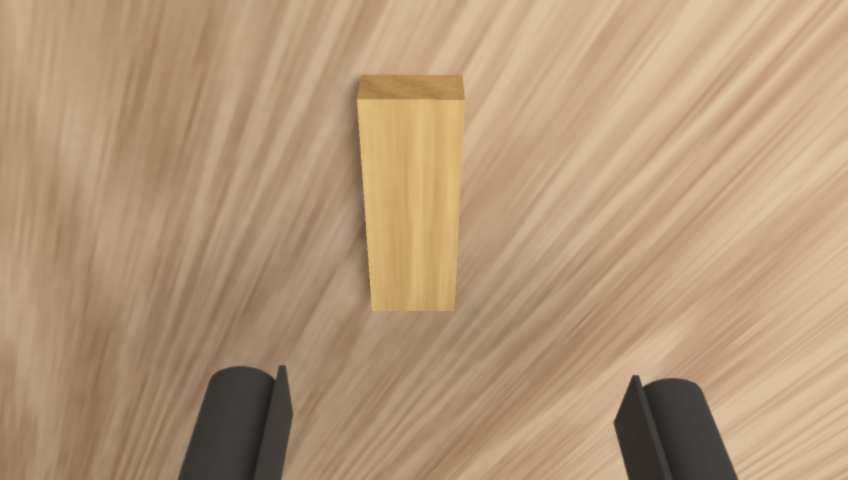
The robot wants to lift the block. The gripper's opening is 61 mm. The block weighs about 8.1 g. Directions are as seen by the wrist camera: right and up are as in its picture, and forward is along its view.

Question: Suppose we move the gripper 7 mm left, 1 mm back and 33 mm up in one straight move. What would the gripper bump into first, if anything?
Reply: Nothing
